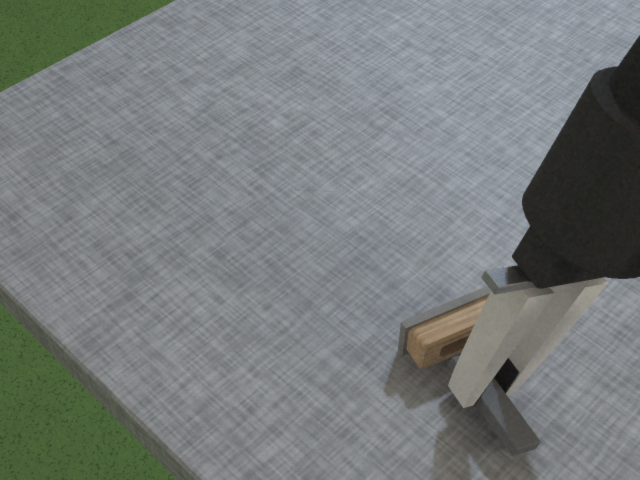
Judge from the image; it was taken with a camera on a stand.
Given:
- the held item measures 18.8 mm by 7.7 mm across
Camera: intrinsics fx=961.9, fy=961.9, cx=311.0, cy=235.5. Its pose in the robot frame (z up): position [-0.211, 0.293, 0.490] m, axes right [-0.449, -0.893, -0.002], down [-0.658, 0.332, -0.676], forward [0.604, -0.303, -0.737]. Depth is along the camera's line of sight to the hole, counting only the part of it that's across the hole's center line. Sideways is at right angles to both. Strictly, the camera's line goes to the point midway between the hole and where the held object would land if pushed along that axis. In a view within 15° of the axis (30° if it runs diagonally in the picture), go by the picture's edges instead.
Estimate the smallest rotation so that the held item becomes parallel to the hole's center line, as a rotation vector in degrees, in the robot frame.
[0, 2, 0]
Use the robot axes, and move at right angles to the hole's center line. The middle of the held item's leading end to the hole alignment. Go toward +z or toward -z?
-z
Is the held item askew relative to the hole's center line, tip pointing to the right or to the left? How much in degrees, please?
right, 0.8°
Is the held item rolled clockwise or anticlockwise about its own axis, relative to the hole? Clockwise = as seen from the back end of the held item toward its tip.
clockwise
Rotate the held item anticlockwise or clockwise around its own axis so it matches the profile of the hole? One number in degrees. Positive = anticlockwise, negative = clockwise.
19.3
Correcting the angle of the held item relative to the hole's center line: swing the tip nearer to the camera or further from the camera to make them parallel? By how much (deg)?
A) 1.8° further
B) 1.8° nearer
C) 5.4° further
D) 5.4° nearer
A
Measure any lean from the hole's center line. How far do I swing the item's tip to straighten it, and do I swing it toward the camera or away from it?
1.8°, away from the camera
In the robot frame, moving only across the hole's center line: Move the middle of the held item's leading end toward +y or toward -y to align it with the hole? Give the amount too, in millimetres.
-y, 3.0 mm
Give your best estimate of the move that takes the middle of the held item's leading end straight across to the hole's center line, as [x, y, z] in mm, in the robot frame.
[0.0, -3.0, -2.4]
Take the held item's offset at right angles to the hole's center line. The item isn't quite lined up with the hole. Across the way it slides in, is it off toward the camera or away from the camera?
toward
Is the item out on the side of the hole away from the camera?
No
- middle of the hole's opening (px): [456, 346]
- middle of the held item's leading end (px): [461, 357]
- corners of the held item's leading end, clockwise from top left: [452, 356], [474, 352], [469, 358], [448, 363]
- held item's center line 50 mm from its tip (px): [508, 424]
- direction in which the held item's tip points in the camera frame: [-0.45, -0.68, 0.58]
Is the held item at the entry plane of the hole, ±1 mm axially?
no
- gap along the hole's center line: 10.0 mm
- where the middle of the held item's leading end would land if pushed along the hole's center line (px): [452, 345]
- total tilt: 2.0°
